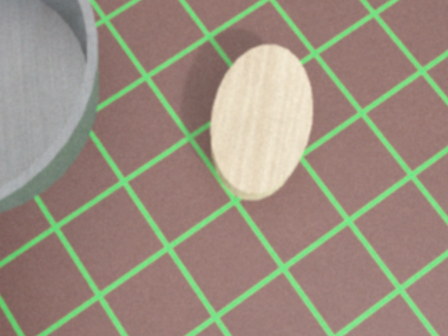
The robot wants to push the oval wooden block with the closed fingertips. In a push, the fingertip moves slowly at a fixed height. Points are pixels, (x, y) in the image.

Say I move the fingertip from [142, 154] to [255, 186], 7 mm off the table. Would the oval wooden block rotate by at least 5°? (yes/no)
yes
